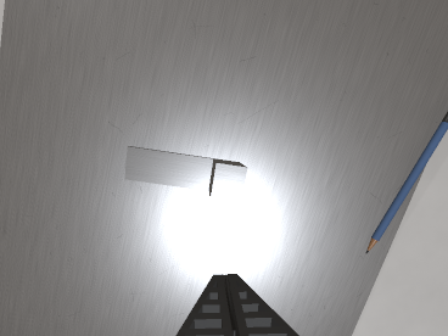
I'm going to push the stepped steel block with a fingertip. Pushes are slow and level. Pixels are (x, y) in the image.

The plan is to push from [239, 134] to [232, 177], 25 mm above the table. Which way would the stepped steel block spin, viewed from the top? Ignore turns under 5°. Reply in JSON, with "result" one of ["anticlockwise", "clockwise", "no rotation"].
{"result": "clockwise"}
